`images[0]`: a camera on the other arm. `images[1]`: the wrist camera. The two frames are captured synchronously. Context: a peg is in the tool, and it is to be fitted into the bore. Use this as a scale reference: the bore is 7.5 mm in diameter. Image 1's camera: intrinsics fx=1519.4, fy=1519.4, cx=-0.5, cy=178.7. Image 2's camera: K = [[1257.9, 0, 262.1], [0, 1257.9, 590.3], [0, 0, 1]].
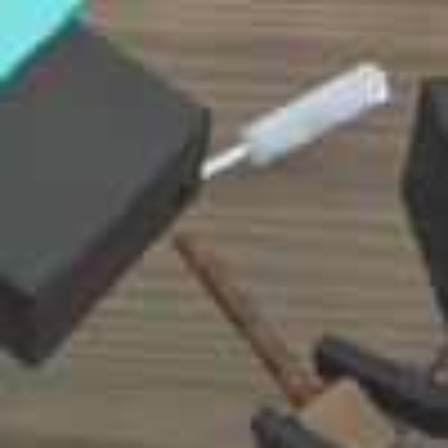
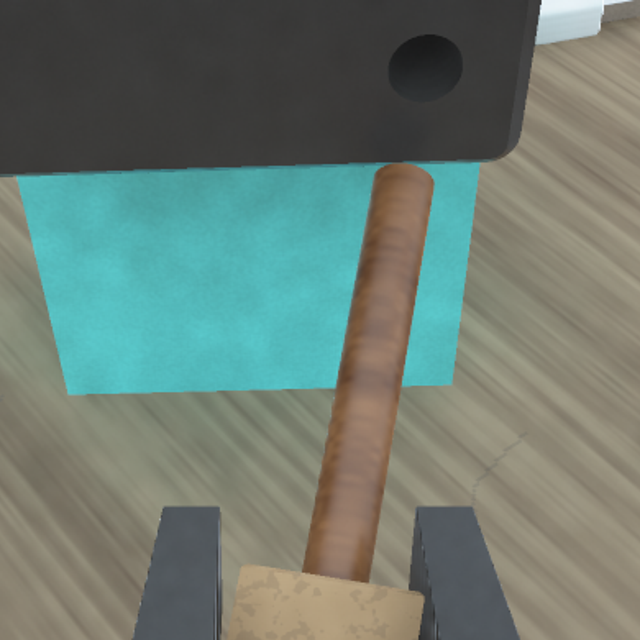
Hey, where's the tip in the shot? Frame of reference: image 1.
(182, 234)
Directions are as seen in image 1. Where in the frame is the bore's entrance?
(178, 197)
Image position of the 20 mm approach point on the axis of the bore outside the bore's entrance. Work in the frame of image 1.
(250, 248)
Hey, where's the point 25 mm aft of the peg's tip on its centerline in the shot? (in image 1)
(249, 322)
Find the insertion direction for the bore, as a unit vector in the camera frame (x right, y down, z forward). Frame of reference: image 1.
[-0.75, -0.56, 0.35]
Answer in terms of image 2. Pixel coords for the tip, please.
(403, 182)
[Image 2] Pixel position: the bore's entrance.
(425, 69)
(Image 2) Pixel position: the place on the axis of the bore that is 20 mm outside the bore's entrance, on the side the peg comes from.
(441, 200)
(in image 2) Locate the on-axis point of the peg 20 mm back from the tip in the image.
(374, 351)
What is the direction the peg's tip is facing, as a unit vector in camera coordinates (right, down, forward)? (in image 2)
[0.18, -0.94, 0.28]
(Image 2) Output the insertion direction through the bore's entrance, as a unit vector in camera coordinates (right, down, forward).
[0.00, -0.83, 0.56]
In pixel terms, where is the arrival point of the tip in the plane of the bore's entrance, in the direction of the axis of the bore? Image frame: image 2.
(401, 160)
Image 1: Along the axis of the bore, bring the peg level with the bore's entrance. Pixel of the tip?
(170, 225)
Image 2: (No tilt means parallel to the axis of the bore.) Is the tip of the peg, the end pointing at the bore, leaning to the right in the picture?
Yes
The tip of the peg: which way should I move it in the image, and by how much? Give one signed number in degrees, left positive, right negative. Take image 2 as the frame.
13.5°
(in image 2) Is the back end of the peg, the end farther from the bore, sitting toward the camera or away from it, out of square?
Away from it
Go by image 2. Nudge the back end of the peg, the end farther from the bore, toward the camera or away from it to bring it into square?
Toward the camera
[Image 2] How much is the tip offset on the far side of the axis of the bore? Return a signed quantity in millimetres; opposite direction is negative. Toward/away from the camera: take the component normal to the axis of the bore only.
10.3
